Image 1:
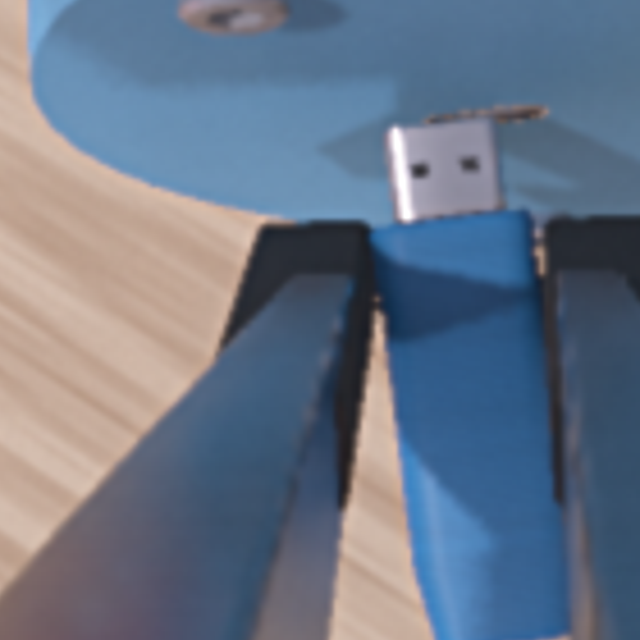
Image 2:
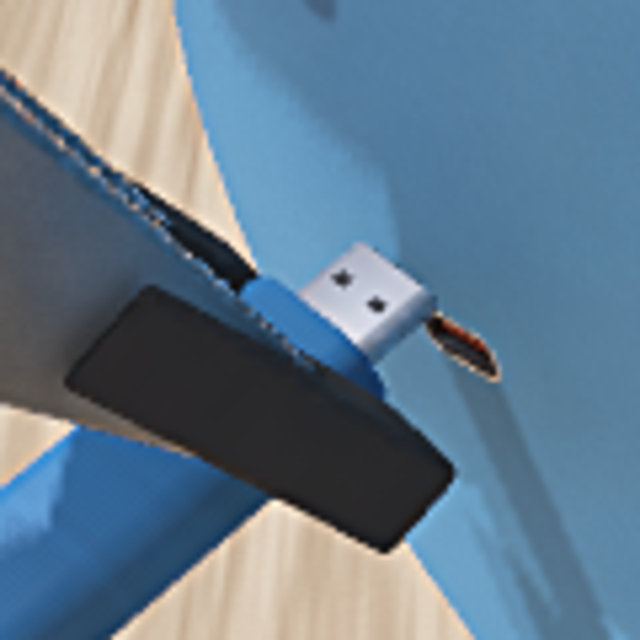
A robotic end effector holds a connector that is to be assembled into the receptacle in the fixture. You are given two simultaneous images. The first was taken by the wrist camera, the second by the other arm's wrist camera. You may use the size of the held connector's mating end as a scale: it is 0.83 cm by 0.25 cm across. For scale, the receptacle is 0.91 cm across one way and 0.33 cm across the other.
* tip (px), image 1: [439, 122]
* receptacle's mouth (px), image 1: [485, 116]
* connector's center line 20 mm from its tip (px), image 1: [473, 393]
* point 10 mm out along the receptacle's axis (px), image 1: [492, 245]
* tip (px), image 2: [400, 273]
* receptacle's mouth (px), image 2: [460, 343]
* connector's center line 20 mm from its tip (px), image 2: [186, 454]
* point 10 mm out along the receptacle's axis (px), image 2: [344, 406]
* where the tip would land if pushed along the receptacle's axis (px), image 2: [421, 262]
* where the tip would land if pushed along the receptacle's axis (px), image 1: [438, 98]

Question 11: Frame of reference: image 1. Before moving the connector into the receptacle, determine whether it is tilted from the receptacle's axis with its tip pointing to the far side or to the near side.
near side

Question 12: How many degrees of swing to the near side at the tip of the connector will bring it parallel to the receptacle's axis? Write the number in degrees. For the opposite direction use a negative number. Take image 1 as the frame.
-13

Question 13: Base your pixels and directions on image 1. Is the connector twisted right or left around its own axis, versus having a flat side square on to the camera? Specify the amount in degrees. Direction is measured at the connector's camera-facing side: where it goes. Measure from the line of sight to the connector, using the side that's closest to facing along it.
1° left

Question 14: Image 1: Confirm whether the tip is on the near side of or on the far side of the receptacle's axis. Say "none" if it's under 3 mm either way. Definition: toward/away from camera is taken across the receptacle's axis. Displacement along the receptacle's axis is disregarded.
near side

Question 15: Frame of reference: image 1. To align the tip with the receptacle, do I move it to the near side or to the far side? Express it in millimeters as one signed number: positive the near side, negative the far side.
-5.5

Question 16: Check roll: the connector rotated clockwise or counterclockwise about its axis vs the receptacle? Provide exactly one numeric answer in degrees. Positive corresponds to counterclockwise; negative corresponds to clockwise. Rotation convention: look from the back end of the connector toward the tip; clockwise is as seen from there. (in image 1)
-16

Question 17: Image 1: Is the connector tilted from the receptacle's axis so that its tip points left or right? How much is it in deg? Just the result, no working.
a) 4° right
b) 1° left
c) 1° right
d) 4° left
d

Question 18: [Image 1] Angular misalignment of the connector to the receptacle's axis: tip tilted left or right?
left

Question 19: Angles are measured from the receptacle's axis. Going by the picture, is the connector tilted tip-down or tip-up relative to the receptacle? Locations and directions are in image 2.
tip-up
